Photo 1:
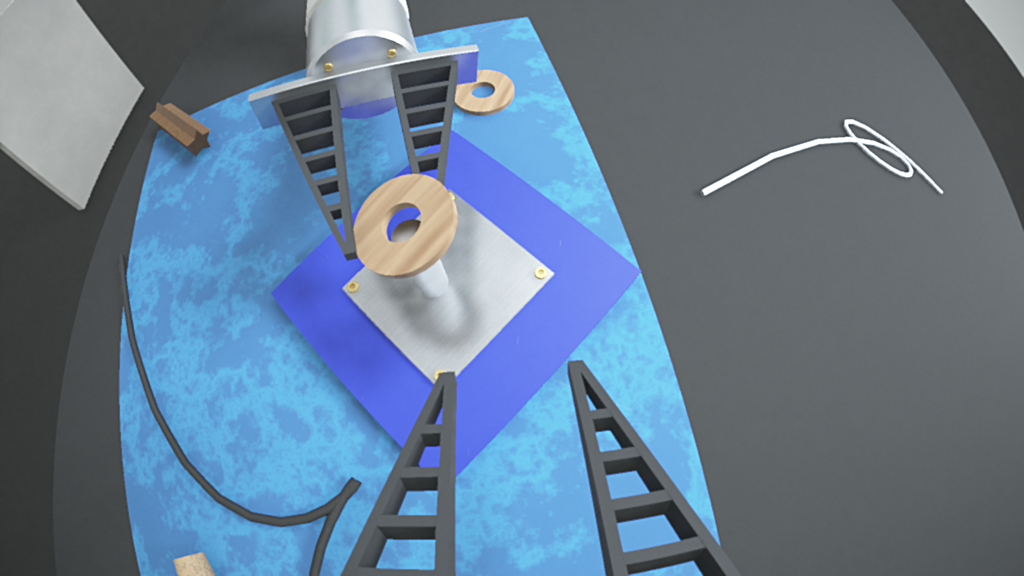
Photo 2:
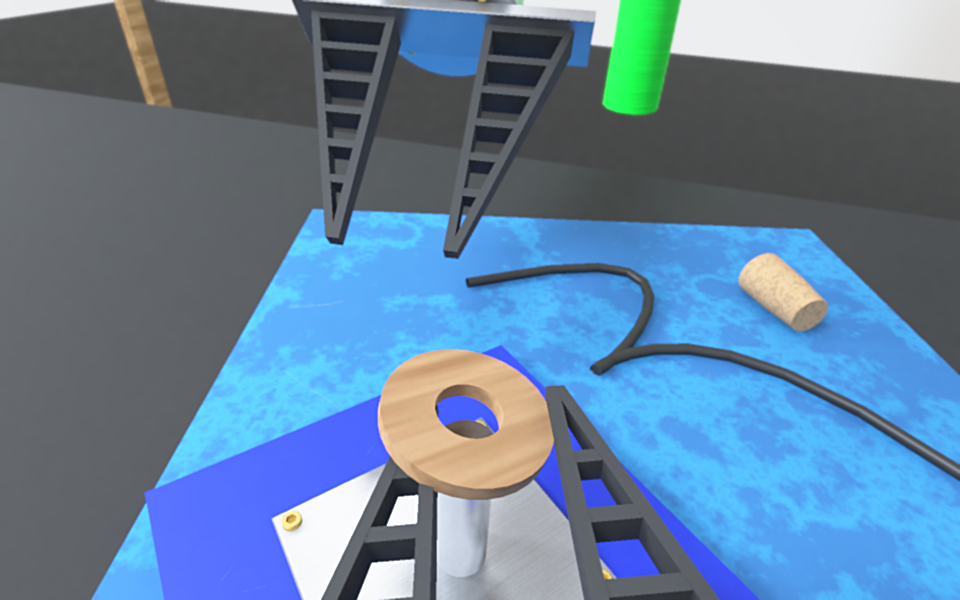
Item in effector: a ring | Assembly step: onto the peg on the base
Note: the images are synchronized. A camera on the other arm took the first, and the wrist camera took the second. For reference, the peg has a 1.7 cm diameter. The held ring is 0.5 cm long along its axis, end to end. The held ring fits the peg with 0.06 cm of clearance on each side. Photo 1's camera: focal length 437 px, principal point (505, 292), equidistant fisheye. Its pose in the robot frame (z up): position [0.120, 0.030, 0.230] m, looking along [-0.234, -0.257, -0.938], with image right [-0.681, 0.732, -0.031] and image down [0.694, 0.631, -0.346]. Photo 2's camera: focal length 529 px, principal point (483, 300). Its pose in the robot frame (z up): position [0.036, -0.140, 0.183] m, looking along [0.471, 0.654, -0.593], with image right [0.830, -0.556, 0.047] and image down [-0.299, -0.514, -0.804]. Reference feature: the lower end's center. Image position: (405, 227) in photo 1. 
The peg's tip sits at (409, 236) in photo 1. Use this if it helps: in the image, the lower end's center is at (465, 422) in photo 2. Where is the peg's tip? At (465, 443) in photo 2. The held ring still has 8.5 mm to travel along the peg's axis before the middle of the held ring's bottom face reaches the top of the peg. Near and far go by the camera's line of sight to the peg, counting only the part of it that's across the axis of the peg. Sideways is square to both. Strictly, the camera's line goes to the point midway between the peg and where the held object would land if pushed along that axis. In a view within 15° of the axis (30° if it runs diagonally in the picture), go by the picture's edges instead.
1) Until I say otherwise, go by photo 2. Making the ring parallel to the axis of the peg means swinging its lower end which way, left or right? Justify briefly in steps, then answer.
Lower end at (465, 422)
10 mm back along its center line: (474, 396)
If it were straight, that would be at (466, 395)
The difference has a component of 7.8 px right
At about 3.97 px/mm, that's 7.8 / 3.97 = 2.0 mm
Its upper end leans asin(2.0 / 10) = 12° that way, so its lower end points left
So: Right
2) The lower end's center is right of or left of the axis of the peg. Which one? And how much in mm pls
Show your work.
Lower end at (465, 422), peg at (465, 443)
Gap along the axis ≈ 8.5 mm
Pushed straight on, it lands at (464, 443)
Its miss has a component of 0.8 px left
Scale that way ≈ 3.67 px/mm
Offset = 0.8 / 3.67 = 0.2 mm
So: 0.2 mm left
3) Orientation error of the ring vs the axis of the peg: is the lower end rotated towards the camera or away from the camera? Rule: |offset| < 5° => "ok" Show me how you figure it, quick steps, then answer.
If it were straight, the ring would be seen about 41° from end-on
It's seen about 42° from end-on
Its upper end leans 42 - 41 = 1° away from the camera, so its lower end points towards the camera
So: ok
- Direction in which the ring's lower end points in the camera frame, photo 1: [0.22, 0.29, 0.93]
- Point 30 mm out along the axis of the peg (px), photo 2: (468, 362)
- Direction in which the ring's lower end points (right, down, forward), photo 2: [-0.24, 0.79, 0.57]
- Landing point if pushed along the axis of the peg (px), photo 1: (410, 236)
